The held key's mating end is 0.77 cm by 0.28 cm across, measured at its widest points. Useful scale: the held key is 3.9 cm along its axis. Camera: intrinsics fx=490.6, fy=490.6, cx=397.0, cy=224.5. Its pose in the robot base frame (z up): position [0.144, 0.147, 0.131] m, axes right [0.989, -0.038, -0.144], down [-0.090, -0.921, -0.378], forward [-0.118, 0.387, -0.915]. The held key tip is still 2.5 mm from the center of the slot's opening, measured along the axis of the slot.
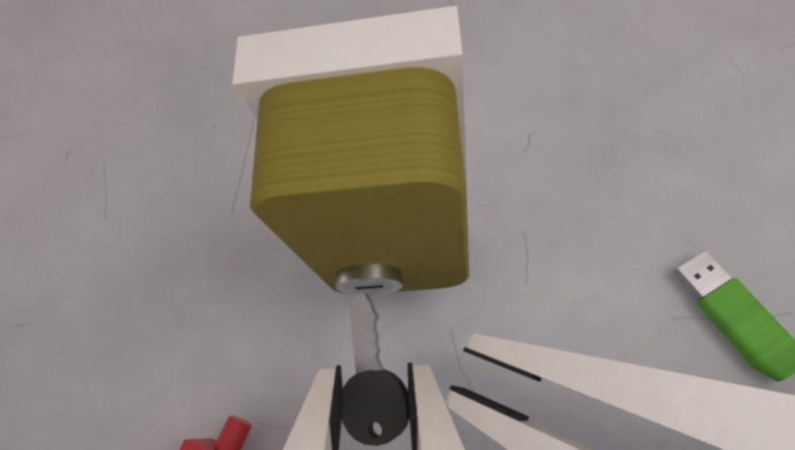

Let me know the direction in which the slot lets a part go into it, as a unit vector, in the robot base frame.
[0.00, 1.00, 0.00]

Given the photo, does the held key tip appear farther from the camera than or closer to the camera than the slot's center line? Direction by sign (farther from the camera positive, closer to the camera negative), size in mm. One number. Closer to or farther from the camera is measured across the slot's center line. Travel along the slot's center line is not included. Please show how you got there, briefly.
Tip at [362, 294], slot at [369, 287]
Gap along the axis ≈ 2.5 mm
Pushed straight in, it lands at [362, 285]
Its miss has a component of 1.7 px closer to the camera
Scale that way ≈ 0.97 px/mm
Offset = 1.7 / 0.97 = 1.8 mm
Answer: -1.8

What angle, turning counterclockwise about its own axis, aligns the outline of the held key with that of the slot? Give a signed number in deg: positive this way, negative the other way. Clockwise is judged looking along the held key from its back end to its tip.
-13

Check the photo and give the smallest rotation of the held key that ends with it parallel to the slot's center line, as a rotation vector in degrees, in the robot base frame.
[-11, 0, -4]

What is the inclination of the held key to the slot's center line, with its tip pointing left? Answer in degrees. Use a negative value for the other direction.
6

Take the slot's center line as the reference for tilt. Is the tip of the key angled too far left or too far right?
Too far left

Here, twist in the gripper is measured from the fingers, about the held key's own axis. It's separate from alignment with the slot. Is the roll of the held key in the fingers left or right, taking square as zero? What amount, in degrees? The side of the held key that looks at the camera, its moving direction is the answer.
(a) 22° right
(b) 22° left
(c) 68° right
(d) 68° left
b

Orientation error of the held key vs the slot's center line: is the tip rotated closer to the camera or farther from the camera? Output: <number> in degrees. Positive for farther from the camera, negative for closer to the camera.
-10

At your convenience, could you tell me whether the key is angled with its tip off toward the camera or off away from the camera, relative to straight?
Toward

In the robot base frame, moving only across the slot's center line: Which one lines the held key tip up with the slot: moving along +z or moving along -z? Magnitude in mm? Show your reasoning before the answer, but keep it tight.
Move right ≈ 2.0 mm, along [0.98, 0.00, -0.20]
Move farther from the camera ≈ 1.7 mm, along [-0.20, 0.00, -0.98]
z: 2.0 × -0.2 + 1.7 × -0.98 = -2.1 mm
Answer: -z, 2.1 mm
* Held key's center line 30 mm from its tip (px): [374, 407]
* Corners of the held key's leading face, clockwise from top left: [356, 294], [364, 293], [368, 293], [360, 295]
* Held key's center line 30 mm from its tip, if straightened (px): [363, 409]
